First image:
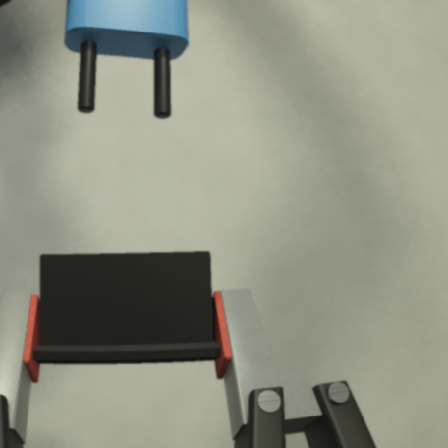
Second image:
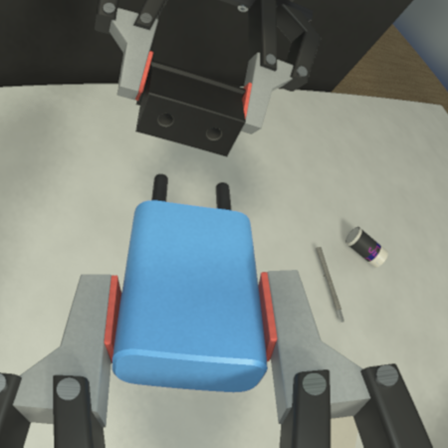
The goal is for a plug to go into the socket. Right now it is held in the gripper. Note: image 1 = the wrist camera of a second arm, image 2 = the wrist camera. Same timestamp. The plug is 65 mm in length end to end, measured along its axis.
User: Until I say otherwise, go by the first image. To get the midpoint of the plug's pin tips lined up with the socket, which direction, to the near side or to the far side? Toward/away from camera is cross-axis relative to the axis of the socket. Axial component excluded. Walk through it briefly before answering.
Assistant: The first image: leading end at [124, 114], socket at [125, 256]
The second image: leading end at [192, 182], socket at [190, 126]
Let g be the gap along the axis, d the offset away from the first image's camera, and s the offset to the right in the first image
s ≈ 0.6 mm
In the first image it looks 34.4 mm out along the axis: 1.0 g - 0.08 d = 34.4
In the second image it looks 17.0 mm out along the axis: 0.58 g + 0.77 d - 0.27 s = 17.0
Solving: g = 34.1 mm, d = -3.4 mm
=> far side

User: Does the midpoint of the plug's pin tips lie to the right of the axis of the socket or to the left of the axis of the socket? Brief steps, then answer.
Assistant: Leading end at [124, 114], socket at [125, 256]
Gap along the axis ≈ 34.2 mm
Pushed straight in, it lands at [127, 254]
Its miss has a component of 2.6 px right
Scale that way ≈ 4.31 px/mm
Offset = 2.6 / 4.31 = 0.6 mm
=> right

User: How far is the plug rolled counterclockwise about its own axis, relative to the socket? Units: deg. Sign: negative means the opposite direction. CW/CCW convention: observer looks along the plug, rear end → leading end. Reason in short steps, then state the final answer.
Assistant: Across its leading end, its midline runs from [77, 111] to [170, 117]
Matched to the socket, that would run from [77, 113] to [172, 115]
So it's rolled about 10° counterclockwise
=> 10

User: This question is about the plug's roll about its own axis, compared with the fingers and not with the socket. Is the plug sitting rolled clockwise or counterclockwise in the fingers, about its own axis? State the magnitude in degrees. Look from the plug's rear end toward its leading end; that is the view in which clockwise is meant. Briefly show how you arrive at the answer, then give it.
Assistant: Across its leading end, its midline runs from [77, 111] to [170, 117]
Square in the fingers, that would run from [78, 108] to [167, 120]
So it's rolled about 10° clockwise
=> clockwise, 10°

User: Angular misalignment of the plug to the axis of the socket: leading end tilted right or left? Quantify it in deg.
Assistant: left, 2°

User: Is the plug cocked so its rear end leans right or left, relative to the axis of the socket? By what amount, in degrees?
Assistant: right, 2°

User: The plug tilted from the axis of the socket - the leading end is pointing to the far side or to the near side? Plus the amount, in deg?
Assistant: far side, 5°

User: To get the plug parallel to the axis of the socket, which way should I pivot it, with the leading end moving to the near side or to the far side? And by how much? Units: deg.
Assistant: near side, 5°

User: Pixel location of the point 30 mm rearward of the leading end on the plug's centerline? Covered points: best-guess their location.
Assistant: [126, 10]

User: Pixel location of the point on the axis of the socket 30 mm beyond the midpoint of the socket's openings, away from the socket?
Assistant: [122, 135]

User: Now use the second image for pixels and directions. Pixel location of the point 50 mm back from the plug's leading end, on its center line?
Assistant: [190, 318]

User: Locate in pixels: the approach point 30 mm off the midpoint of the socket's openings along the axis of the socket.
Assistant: [189, 181]

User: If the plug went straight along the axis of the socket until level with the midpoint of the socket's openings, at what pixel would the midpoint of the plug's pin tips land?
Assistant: [191, 118]
